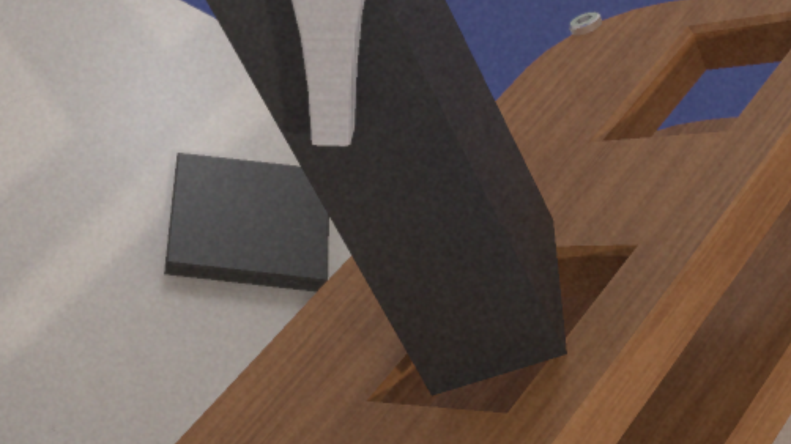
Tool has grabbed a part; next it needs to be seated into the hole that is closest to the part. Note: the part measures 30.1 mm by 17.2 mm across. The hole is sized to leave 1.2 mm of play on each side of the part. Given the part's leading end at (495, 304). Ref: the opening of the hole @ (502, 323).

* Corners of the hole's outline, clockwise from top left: (500, 251), (628, 249), (504, 407), (376, 396)
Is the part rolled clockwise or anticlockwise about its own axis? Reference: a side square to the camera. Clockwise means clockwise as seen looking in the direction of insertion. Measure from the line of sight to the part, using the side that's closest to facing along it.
Clockwise
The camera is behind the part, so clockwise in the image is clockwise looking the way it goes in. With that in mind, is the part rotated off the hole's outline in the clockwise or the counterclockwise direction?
It's rotated off in the counterclockwise direction.
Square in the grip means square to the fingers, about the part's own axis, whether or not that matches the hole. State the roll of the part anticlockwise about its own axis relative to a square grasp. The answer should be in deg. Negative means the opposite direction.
0
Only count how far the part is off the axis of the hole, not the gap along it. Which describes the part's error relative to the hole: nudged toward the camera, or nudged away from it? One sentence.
It's nudged away from the camera.
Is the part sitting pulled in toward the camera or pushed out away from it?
Pushed out away from the camera, 2.4 mm.
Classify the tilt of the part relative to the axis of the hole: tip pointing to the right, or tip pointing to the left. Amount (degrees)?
Right, 3°
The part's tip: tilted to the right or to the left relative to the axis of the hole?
Right
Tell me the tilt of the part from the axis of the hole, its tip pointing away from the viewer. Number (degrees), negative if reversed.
4
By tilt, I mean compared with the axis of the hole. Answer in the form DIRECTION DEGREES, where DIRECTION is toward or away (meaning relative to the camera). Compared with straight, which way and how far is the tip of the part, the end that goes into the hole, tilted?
away 4
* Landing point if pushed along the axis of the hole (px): (499, 314)
